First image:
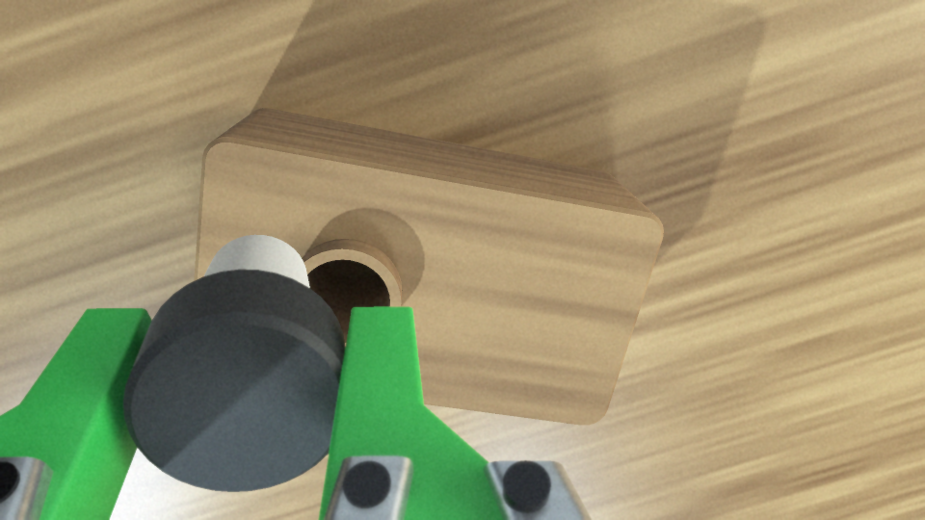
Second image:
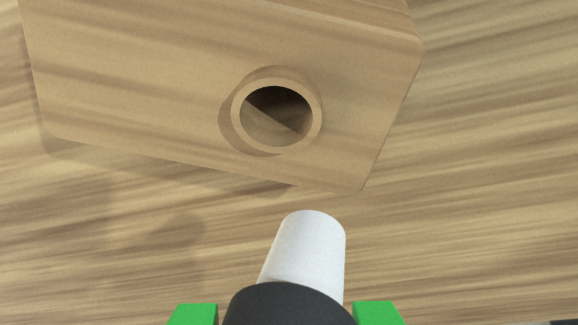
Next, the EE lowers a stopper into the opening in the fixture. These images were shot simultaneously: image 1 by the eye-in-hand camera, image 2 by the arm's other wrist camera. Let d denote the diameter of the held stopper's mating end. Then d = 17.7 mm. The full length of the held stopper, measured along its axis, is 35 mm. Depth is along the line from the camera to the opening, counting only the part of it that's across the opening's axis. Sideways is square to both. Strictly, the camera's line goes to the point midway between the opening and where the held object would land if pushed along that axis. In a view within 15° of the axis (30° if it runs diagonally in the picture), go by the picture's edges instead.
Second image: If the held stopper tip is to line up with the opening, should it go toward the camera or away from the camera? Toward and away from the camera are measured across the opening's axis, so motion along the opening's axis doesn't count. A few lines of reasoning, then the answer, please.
The second image: tip at [312, 234], opening at [276, 118]
The first image: tip at [258, 278], opening at [344, 302]
Let g be the gap along the axis, d the offset away from the second image's camera, and s the offset to the right in the second image
s ≈ 10.9 mm
In the second image it looks 25.1 mm out along the axis: 0.58 g + 0.81 d - 0.07 s = 25.1
In the first image it looks -0.8 mm out along the axis: 0.43 g - 0.88 d + 0.2 s = -0.8
Solving: g = 23.7 mm, d = 15.0 mm
Answer: Toward
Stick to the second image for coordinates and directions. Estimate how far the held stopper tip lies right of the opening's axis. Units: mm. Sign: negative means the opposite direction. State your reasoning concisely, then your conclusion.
Tip at [312, 234], opening at [276, 118]
Gap along the axis ≈ 23.6 mm
Pushed straight in, it lands at [314, 166]
Its miss has a component of 41.8 px right
Scale that way ≈ 3.82 px/mm
Offset = 41.8 / 3.82 = 10.9 mm
Answer: 10.9
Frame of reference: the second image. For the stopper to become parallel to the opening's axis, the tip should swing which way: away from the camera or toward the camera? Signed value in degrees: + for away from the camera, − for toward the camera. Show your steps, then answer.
If it were straight, the stopper would be seen about 50° from end-on
It's seen about 48° from end-on
Its rear end leans 50 - 48 = 2° toward the camera, so its tip points away from the camera
Answer: -2
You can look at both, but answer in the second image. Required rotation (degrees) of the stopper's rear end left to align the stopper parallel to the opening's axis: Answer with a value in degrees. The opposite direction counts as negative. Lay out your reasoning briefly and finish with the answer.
Tip at [312, 234]
20 mm back along its center line: [295, 309]
If it were straight, that would be at [310, 314]
The difference has a component of 15.6 px left
At about 5.16 px/mm, that's 15.6 / 5.16 = 3.0 mm
Its rear end leans asin(3.0 / 20) = 9° that way, so its tip points right
Answer: -9
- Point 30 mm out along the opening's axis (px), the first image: [325, 381]
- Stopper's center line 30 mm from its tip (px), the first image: [244, 386]
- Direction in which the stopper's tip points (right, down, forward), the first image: [-0.21, -0.40, 0.89]
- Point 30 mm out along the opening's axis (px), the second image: [263, 205]
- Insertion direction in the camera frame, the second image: [0.06, -0.65, 0.76]
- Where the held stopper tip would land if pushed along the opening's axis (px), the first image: [285, 230]
